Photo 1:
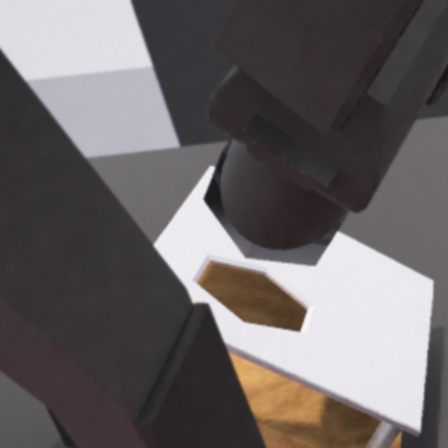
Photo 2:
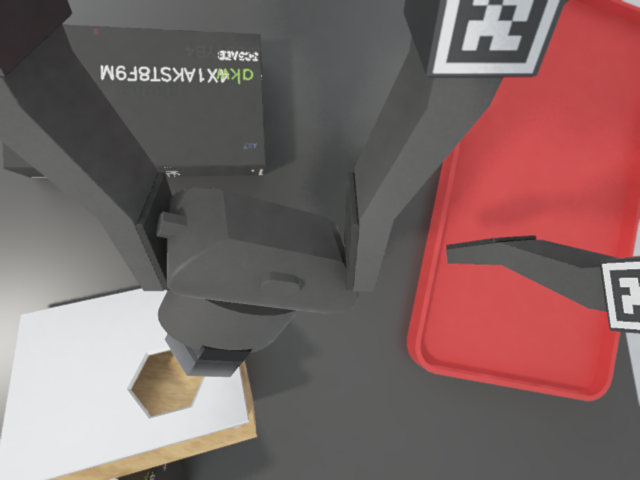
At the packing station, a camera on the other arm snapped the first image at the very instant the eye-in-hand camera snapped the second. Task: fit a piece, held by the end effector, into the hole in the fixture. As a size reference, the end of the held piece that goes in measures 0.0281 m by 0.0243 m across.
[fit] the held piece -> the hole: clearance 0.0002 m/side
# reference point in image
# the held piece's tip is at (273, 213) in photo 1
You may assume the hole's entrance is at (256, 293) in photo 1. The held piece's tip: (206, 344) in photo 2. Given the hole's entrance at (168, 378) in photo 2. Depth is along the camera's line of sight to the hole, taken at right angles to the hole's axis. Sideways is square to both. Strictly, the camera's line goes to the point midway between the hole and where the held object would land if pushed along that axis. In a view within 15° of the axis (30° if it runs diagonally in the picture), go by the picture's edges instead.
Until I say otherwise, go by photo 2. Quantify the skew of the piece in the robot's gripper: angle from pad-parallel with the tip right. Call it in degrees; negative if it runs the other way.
-29
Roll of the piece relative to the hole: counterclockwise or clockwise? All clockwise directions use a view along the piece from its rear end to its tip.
clockwise
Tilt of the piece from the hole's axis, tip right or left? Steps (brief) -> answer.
Tip at (206, 344)
50 mm back along its center line: (269, 248)
If it were straight, that would be at (168, 256)
The difference has a component of 92.5 px right
At about 3.95 px/mm, that's 92.5 / 3.95 = 23.4 mm
Its rear end leans asin(23.4 / 50) = 28° that way, so its tip points left
So: left
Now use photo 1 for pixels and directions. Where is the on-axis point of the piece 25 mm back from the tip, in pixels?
(310, 141)
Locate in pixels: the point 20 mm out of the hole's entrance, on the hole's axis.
(291, 223)
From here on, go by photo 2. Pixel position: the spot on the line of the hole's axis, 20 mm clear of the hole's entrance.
(153, 357)
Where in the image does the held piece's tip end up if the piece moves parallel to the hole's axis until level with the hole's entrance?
(219, 375)
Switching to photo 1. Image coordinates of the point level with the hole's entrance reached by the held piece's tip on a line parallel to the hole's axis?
(221, 321)
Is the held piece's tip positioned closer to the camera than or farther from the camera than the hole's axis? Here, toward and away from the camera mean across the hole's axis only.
closer
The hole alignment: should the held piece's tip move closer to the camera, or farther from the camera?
farther
